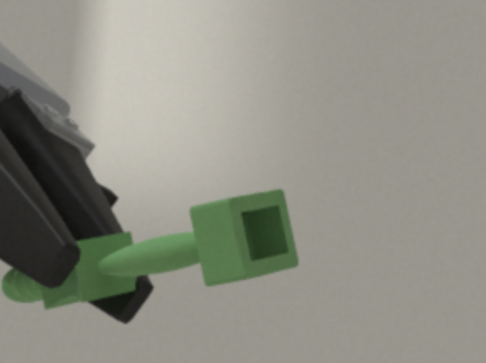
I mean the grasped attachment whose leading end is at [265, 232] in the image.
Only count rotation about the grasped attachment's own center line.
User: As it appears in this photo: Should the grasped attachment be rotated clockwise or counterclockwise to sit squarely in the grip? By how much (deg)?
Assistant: Clockwise, 27.2°

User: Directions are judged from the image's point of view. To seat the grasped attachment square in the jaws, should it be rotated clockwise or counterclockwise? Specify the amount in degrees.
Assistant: Clockwise, 27.2°

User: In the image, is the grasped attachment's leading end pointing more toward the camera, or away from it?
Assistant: Toward

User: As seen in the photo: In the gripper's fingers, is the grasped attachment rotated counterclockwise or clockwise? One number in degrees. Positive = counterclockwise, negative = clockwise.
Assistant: 27.2
